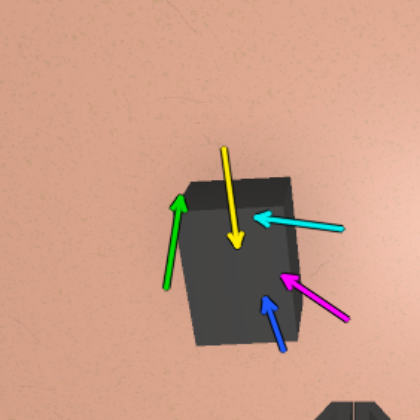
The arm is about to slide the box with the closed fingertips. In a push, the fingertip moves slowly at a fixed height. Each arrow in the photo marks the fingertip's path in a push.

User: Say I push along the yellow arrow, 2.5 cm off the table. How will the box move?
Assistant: It slides along with almost no turn.

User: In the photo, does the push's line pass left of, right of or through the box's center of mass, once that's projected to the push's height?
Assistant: Through it

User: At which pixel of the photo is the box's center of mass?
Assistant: [243, 260]

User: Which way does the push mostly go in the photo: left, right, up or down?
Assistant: down
